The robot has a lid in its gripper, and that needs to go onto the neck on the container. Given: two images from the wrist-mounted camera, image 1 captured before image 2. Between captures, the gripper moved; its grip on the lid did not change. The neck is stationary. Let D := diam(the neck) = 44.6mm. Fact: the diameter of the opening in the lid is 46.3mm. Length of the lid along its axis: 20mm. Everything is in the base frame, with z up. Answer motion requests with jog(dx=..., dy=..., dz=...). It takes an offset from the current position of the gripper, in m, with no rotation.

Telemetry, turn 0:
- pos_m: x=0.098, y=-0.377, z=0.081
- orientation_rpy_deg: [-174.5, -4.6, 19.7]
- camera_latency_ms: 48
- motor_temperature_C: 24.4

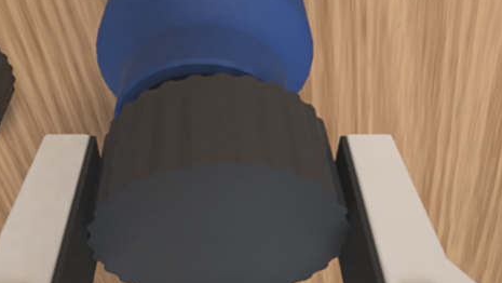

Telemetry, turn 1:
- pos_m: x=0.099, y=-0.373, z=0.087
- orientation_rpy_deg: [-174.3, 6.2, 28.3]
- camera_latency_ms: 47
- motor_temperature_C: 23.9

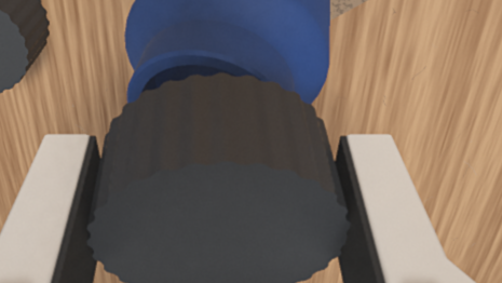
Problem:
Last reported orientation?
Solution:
[-174.3, 6.2, 28.3]
